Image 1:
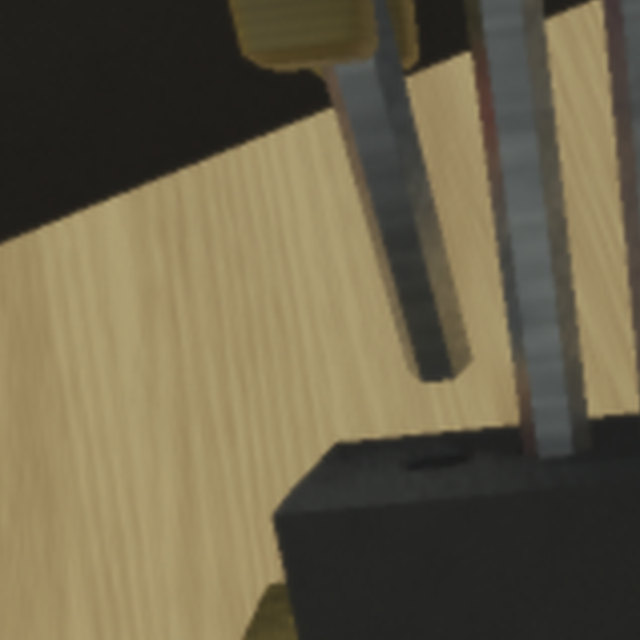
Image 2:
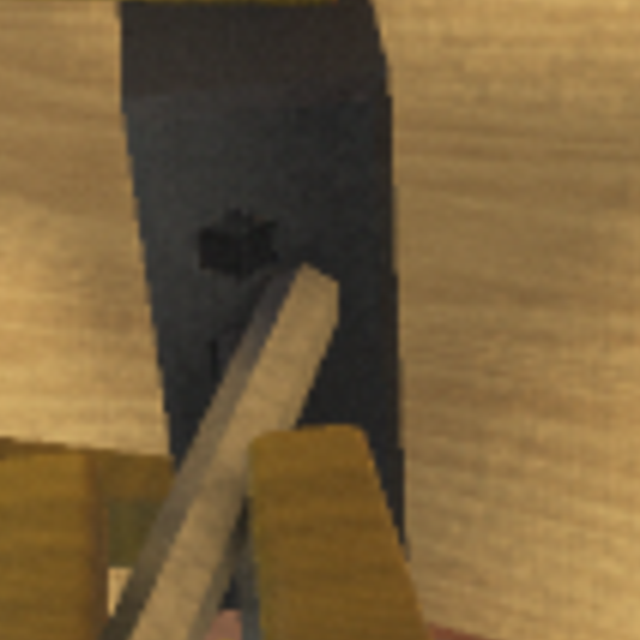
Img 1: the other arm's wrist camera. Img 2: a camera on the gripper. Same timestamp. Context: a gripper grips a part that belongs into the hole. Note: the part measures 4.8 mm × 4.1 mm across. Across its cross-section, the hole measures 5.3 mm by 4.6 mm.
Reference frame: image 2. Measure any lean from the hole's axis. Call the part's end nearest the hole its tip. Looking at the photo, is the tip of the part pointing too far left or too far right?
It's pointing too far right.
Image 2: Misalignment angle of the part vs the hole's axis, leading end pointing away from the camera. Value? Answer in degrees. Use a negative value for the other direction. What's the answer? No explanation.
3
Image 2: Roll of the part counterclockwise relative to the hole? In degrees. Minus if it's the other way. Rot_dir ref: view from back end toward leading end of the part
0
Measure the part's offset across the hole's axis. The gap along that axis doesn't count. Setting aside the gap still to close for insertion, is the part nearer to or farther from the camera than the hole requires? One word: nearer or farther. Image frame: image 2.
farther
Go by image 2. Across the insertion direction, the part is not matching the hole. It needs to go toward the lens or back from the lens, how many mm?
Toward the lens, 0.6 mm.
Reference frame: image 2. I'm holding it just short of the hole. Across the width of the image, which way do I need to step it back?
To the left.
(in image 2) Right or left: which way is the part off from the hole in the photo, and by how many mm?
Right, 3.8 mm
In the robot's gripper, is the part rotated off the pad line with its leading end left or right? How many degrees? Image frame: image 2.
right, 18°
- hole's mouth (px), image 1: (439, 458)
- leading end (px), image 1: (441, 369)
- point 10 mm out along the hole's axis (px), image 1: (415, 312)
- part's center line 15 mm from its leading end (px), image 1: (385, 156)
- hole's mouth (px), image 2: (239, 248)
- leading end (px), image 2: (306, 295)
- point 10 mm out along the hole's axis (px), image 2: (248, 336)
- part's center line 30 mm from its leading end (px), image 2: (168, 604)
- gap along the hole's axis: 5.5 mm
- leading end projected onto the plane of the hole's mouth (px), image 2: (299, 248)
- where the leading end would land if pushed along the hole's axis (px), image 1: (453, 445)
